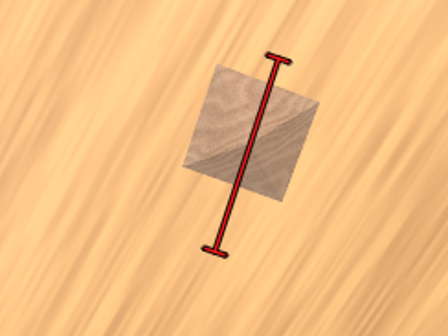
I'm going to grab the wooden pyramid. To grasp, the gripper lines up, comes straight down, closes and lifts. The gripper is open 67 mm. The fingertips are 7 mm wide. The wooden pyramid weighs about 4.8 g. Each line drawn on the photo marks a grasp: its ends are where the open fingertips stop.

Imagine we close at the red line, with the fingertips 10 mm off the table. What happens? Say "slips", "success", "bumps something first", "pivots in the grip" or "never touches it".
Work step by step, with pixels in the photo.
Open fingertips: (214, 251) and (278, 58)
Way in: clear.
The fingers overlap it by 7 mm from their tips.
They meet a corner or a slope.
That's too steep for friction to hold.
Answer: slips
